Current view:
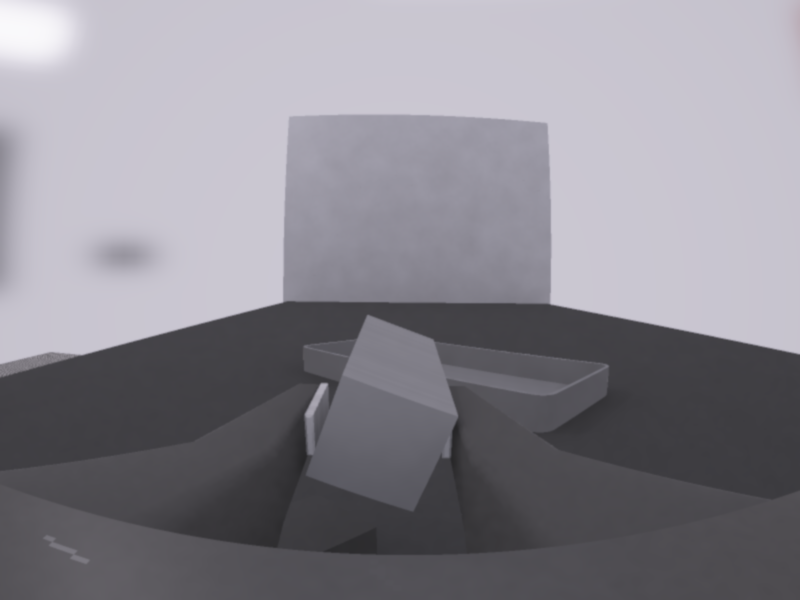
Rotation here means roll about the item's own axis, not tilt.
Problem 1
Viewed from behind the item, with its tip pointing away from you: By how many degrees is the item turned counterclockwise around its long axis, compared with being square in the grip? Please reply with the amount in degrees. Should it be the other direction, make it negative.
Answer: -20
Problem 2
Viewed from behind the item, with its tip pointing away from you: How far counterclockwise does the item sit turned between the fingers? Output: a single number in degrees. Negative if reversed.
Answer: -20
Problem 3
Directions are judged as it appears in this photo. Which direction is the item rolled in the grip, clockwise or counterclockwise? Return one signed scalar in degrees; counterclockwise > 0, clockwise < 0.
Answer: -20
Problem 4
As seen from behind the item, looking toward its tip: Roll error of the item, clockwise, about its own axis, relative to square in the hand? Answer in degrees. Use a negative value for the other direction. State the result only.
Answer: 20
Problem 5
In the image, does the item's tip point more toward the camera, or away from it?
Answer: Away
